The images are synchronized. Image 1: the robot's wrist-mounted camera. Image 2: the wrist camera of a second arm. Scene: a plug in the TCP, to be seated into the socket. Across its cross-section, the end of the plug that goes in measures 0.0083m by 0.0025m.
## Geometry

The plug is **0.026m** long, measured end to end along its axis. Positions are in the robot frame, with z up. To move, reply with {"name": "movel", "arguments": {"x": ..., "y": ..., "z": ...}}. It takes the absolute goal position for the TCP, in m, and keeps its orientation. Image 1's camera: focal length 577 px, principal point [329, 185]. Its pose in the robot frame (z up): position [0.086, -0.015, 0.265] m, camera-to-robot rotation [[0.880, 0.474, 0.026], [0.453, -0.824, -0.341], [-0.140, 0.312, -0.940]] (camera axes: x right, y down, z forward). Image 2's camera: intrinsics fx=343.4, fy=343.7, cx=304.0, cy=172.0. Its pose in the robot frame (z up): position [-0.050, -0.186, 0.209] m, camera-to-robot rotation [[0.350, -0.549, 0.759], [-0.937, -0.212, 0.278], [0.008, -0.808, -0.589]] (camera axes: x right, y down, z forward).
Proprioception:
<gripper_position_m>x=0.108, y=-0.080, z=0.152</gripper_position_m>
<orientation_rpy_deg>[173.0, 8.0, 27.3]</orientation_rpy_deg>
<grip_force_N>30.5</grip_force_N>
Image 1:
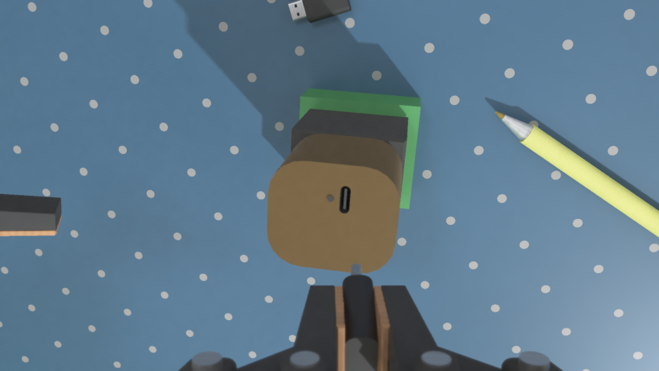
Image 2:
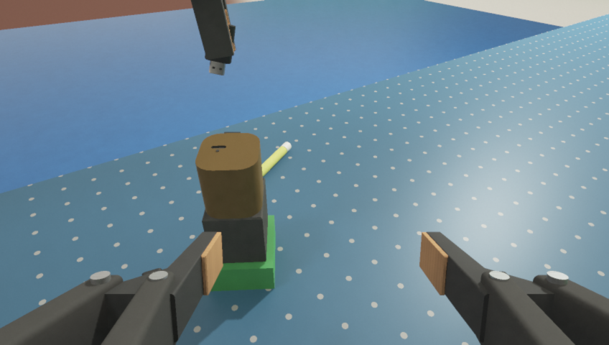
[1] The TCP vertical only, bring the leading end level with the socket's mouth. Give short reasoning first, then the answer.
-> Now at x=0.108, y=-0.080, z=0.152
Move by x=0.000, y=0.000, z=-0.042
x: 0.108 + 0.000 = 0.108
y: -0.080 + 0.000 = -0.080
z: 0.152 - 0.042 = 0.110
Answer: {"name": "movel", "arguments": {"x": 0.108, "y": -0.080, "z": 0.110}}
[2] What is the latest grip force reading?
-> 30.5 N
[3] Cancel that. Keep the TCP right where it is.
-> {"name": "movel", "arguments": {"x": 0.108, "y": -0.080, "z": 0.152}}
